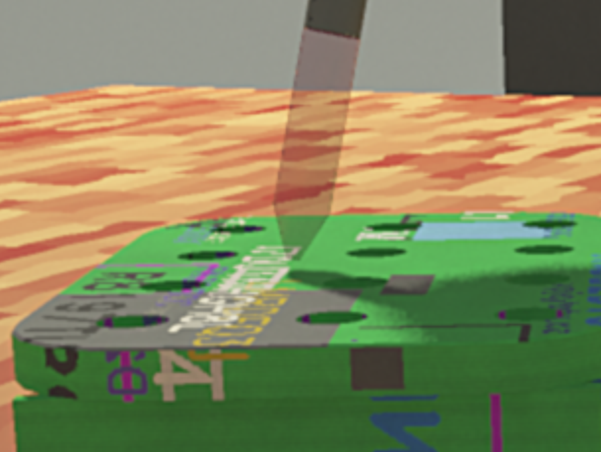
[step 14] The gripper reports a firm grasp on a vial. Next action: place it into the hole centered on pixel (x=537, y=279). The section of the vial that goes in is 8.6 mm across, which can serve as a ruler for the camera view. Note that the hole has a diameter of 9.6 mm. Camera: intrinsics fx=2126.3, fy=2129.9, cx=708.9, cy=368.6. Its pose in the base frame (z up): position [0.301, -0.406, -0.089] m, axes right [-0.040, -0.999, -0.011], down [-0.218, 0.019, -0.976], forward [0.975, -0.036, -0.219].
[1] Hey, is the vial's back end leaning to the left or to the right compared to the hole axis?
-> right
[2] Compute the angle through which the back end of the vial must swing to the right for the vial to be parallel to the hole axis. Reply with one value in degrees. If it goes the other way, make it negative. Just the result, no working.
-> -12.4
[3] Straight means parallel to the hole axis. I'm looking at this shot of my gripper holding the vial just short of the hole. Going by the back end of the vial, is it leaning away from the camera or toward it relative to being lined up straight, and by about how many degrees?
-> Away from the camera, 6.5°
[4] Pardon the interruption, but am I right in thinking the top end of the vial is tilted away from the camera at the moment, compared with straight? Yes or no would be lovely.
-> Yes
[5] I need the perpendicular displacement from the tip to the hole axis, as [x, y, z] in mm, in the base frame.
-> [-12.1, -37.4, 0.0]
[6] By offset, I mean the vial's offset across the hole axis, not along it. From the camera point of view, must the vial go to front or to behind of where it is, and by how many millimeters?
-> To front, 16 mm
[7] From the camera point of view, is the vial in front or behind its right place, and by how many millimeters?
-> Behind, 16 mm
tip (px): [292, 259]
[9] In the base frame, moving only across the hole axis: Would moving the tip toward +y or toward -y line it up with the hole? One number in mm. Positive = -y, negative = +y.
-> 37
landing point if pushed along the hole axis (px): [293, 269]
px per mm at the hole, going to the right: 6.8
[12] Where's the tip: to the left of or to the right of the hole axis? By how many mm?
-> left, 36 mm
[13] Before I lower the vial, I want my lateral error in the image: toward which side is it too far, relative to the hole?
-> The left.
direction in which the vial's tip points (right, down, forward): [-0.19, 0.98, 0.08]
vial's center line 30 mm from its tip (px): [326, 62]
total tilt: 13.9 deg
